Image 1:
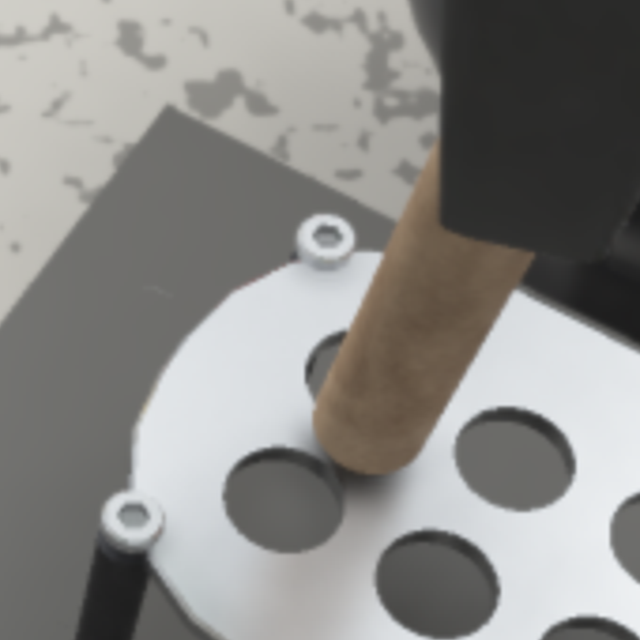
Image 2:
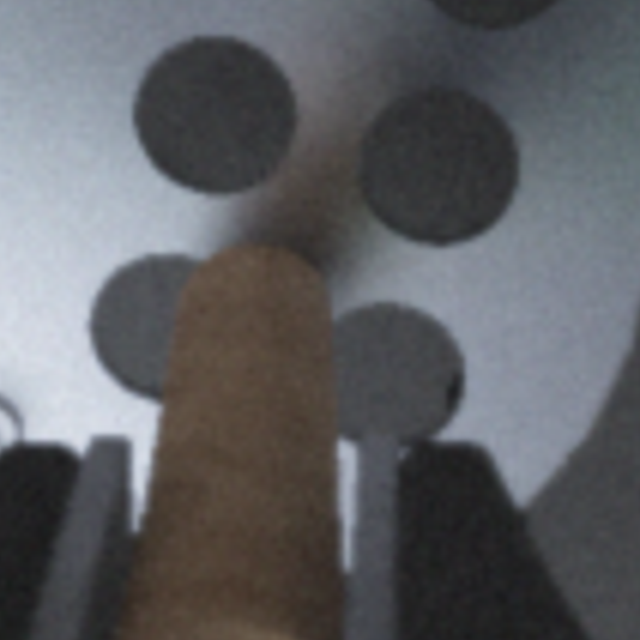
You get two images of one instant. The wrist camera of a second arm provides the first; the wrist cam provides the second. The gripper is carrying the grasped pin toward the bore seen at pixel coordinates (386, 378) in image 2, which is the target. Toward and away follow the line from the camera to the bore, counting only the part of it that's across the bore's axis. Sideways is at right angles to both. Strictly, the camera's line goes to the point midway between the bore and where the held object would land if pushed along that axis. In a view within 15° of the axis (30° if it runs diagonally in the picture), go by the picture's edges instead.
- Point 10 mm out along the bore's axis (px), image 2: (384, 433)
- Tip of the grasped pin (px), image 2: (254, 318)
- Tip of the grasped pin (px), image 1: (370, 422)
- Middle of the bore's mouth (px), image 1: (283, 499)
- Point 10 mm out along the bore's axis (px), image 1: (307, 436)
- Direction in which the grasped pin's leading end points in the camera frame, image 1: [-0.02, 0.39, 0.92]
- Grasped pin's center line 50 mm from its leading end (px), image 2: (234, 636)

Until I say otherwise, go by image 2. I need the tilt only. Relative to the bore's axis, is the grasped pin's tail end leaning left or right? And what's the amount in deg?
Right, 2°
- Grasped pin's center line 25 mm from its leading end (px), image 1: (454, 259)

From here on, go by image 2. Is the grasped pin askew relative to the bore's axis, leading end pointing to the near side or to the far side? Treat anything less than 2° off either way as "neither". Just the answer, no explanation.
Far side

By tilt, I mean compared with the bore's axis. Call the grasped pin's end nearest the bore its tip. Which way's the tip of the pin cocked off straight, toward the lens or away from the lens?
Away
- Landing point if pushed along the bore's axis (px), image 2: (256, 307)
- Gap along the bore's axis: 2.3 mm

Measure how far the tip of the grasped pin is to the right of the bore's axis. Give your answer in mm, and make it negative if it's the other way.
-8.5

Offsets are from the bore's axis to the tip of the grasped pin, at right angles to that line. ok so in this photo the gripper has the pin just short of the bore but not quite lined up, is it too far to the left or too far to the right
too far to the left

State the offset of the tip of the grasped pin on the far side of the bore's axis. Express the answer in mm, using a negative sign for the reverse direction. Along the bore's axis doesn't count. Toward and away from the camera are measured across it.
-3.6
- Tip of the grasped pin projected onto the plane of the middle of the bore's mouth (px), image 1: (364, 436)

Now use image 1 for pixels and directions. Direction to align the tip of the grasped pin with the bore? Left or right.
Left

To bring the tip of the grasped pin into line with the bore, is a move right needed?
No

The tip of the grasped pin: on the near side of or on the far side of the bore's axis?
Far side

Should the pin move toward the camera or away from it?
toward

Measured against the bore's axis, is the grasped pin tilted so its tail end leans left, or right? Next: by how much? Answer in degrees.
Right, 2°

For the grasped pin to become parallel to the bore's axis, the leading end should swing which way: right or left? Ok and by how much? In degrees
Right, 2°
